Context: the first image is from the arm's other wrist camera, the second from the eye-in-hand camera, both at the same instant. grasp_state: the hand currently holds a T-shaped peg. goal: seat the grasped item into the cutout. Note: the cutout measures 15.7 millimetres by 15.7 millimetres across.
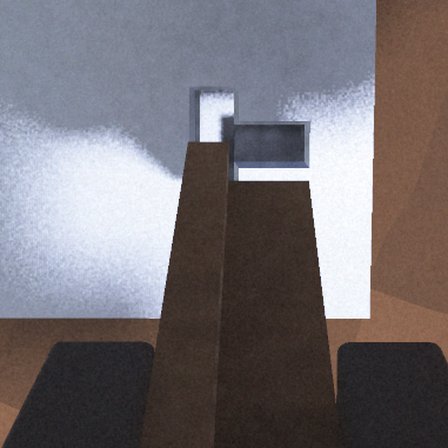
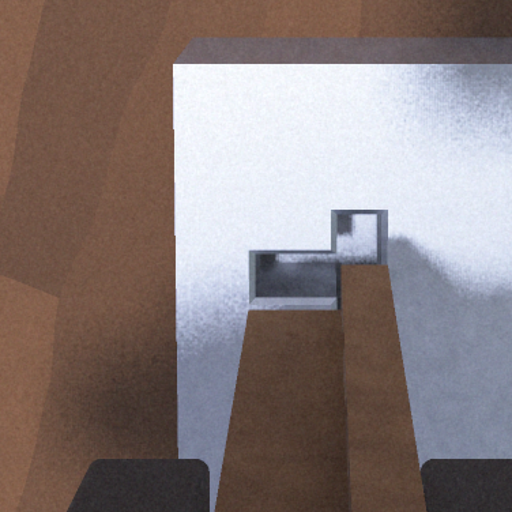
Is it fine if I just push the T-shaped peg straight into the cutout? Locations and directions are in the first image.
Yes. It's lined up and straight, so slide it straight in.
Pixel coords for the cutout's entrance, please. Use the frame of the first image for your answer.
[249, 144]
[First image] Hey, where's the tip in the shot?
[248, 199]
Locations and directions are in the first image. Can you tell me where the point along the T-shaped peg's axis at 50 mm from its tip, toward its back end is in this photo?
[246, 398]
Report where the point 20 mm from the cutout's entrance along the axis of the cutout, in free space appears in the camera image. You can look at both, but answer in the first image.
[249, 193]
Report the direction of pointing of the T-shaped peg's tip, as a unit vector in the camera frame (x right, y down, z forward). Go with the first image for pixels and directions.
[0.00, -0.20, 0.98]
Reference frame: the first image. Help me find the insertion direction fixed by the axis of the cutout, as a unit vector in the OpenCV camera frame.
[0.00, -0.20, 0.98]
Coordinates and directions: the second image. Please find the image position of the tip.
[318, 332]
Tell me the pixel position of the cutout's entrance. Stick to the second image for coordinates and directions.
[318, 277]
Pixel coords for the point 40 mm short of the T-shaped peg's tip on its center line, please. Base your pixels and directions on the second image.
[316, 479]
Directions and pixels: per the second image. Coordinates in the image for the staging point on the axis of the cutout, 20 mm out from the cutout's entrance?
[317, 326]
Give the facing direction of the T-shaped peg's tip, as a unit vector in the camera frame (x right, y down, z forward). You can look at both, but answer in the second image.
[0.00, -0.13, 0.99]
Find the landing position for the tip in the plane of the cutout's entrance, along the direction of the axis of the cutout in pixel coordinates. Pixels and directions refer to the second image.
[318, 277]
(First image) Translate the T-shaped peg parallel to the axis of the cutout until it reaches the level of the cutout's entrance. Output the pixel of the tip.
[249, 144]
